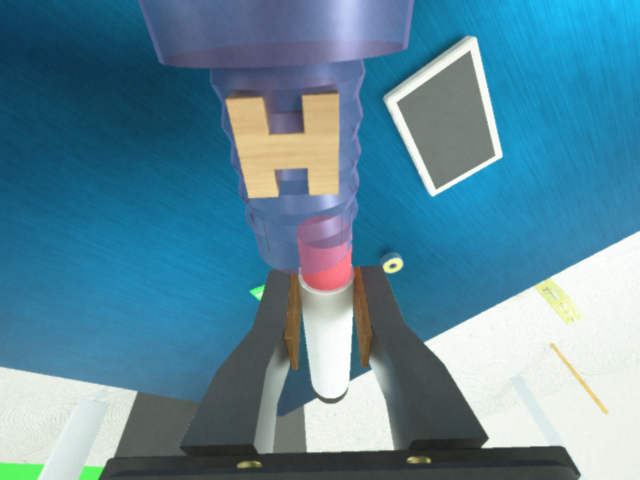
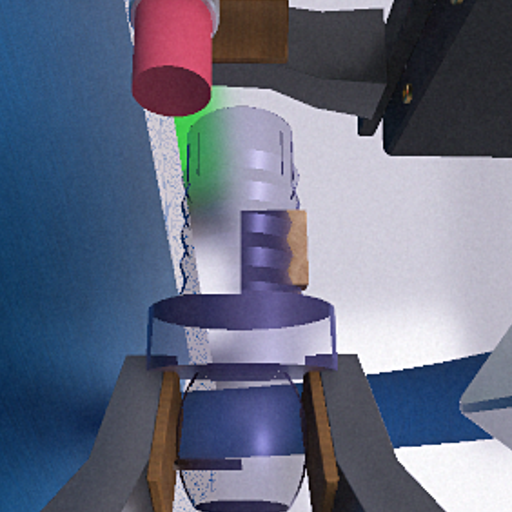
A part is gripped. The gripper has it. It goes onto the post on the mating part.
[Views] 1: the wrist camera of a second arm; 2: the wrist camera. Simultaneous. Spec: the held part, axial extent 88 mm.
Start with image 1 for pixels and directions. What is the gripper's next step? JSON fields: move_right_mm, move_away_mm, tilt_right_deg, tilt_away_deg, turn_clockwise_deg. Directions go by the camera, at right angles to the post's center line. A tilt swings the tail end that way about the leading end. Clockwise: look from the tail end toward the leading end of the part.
{"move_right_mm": 6.3, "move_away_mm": 16.5, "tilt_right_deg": 0, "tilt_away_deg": 0, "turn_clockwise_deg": 0}
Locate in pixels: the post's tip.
[324, 230]
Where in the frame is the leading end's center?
[305, 241]
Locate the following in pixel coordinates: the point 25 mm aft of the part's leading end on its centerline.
[296, 157]
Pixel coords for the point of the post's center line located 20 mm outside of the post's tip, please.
[322, 179]
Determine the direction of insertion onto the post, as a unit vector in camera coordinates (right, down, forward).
[0.04, 0.77, 0.63]
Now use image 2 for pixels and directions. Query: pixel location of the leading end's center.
[239, 137]
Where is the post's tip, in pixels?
[171, 93]
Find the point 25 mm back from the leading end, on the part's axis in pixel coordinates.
[240, 230]
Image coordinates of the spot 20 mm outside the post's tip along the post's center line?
[169, 167]
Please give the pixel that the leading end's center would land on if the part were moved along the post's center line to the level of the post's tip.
[239, 106]
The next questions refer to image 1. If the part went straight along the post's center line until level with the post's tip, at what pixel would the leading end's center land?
[307, 264]
